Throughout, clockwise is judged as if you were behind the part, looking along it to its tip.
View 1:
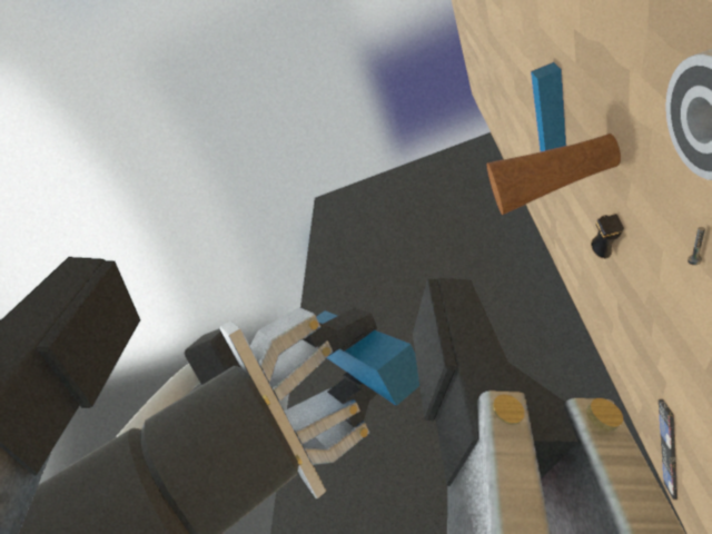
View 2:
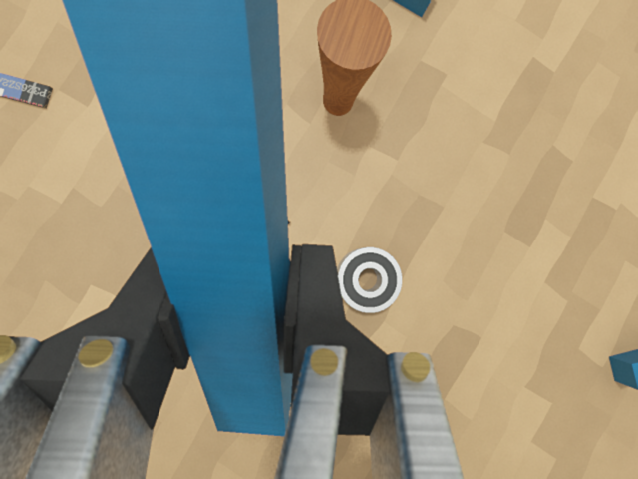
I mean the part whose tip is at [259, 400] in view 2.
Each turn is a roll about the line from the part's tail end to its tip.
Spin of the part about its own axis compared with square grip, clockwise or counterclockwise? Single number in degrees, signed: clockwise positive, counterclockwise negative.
4
